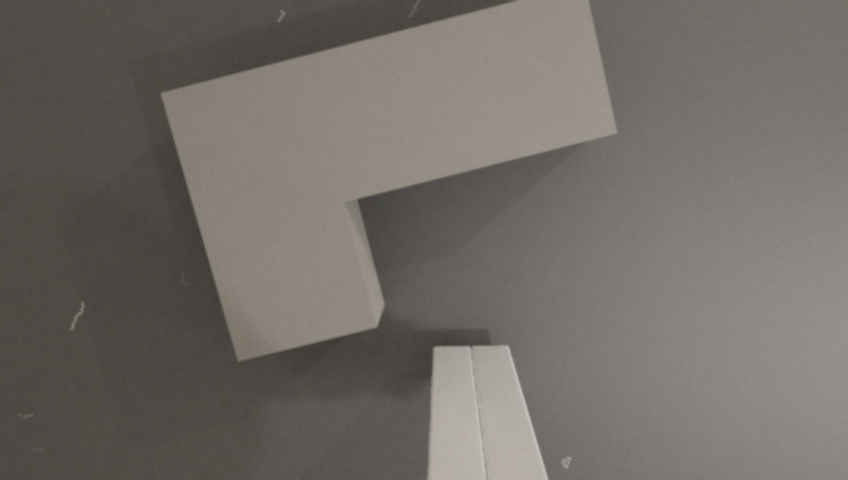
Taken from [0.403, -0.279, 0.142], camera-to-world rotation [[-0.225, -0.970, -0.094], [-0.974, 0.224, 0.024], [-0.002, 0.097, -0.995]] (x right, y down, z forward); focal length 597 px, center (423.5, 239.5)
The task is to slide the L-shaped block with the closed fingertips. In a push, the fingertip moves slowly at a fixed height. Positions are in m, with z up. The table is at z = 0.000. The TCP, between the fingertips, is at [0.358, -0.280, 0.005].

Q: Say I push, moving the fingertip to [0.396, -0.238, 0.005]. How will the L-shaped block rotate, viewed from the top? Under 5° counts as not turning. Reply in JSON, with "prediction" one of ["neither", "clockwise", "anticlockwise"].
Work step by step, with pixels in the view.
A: The push goes from [470, 366] to [258, 248].
In the view, it goes mostly left.
The center of mass is at [370, 156].
The push's line passes below the center of mass.
Pushing left, below the center of mass, turns it clockwise.
Answer: {"prediction": "clockwise"}
